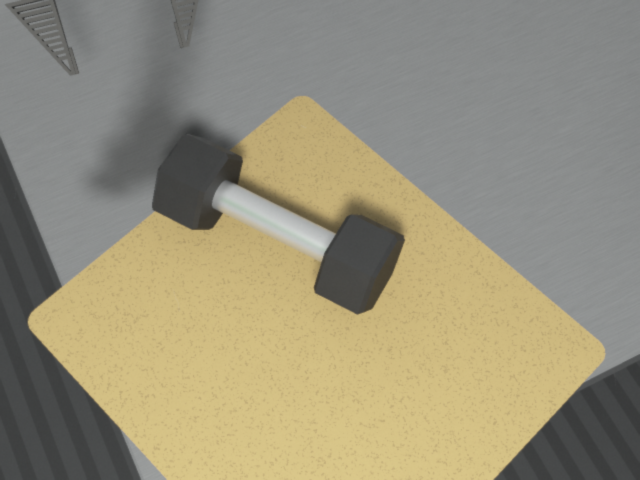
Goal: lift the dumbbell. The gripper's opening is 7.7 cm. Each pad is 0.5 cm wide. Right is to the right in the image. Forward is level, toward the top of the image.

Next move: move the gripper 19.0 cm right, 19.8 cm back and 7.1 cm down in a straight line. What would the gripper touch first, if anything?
The dumbbell
